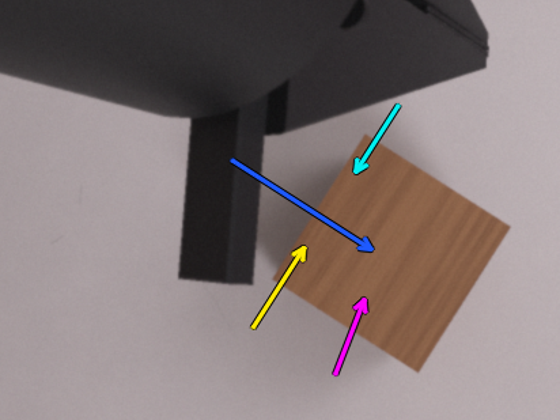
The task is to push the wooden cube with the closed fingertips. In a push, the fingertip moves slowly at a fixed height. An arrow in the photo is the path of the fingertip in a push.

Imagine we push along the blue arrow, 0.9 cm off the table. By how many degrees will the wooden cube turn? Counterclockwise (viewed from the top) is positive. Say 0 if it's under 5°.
0
